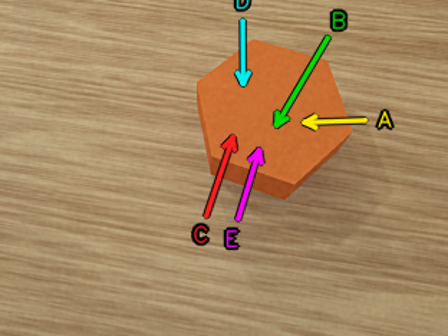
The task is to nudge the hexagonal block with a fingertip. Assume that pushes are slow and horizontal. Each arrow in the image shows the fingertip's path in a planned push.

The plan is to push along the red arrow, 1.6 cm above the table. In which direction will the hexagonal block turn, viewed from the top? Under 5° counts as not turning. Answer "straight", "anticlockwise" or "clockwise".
clockwise
